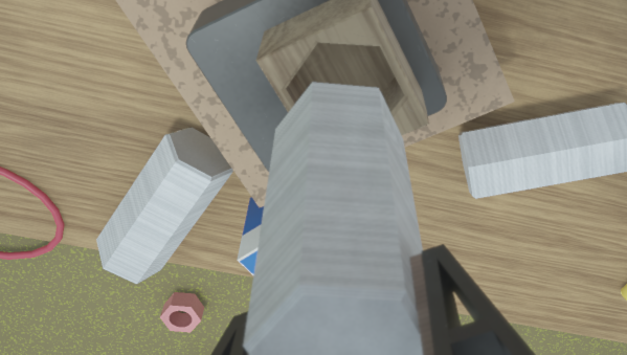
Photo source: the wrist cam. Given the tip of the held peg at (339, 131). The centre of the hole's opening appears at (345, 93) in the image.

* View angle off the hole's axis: 27°
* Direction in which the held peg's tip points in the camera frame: [-0.04, -0.48, 0.87]
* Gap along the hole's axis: 24.5 mm
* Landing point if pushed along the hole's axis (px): (340, 84)
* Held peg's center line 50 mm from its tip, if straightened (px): (339, 288)

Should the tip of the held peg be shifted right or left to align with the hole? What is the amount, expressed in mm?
Right, 1.4 mm

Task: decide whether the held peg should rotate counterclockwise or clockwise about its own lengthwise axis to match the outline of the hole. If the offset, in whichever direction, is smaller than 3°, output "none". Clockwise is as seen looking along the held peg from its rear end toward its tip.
none

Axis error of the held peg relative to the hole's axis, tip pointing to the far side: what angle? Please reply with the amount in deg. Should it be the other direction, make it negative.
-1

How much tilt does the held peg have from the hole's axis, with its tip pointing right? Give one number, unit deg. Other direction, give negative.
-1

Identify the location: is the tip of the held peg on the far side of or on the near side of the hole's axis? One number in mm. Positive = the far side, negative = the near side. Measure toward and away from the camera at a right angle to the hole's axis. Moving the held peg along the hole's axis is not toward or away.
-2.7

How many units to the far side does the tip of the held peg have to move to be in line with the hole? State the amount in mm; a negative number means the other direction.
+2.7
